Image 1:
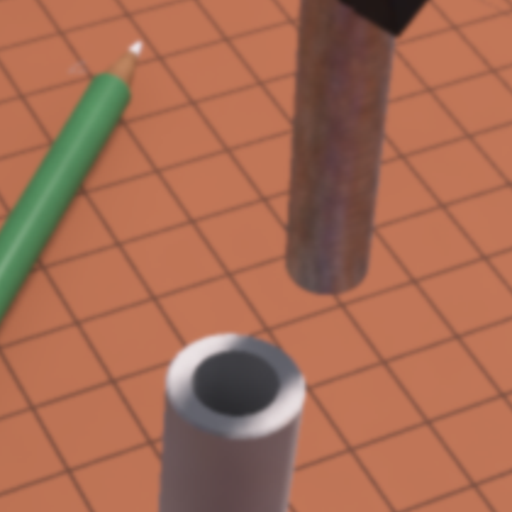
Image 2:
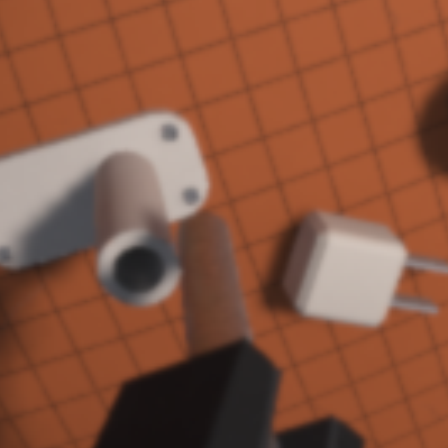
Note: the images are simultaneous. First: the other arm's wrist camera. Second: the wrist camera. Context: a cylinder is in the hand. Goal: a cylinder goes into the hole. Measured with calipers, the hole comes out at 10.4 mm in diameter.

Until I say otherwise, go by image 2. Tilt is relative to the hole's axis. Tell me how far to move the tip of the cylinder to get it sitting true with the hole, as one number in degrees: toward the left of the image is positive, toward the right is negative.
5°
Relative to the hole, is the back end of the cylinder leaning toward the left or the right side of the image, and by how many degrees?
Toward the left side, 5 degrees
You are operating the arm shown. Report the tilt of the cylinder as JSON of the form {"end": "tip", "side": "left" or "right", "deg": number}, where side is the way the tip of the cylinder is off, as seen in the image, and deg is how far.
{"end": "tip", "side": "right", "deg": 5}
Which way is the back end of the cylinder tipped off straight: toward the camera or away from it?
The back end is tipped away from the camera.
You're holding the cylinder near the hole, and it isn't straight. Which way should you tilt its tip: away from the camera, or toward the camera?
away
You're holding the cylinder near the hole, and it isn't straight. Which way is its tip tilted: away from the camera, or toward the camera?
toward
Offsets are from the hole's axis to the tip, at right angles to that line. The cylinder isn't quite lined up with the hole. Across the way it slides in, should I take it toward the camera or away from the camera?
away
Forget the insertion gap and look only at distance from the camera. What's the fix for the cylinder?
Move it away from the camera.
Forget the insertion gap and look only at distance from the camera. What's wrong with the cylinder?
Too close to the camera.
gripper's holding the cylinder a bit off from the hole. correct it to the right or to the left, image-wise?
to the left
